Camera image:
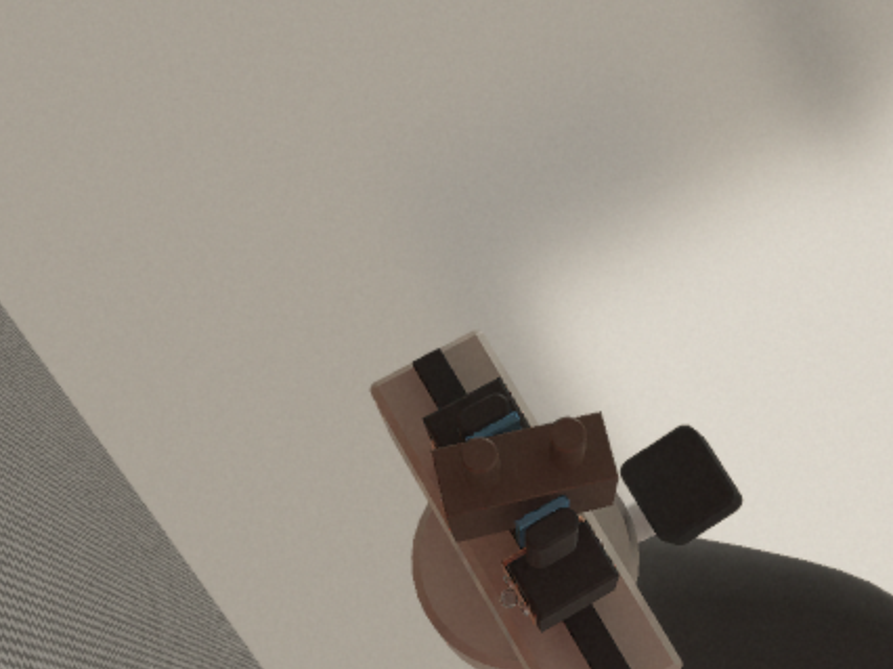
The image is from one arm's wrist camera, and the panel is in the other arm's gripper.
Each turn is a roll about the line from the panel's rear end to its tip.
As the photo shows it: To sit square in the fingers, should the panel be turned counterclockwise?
yes
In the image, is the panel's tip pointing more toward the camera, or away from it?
toward
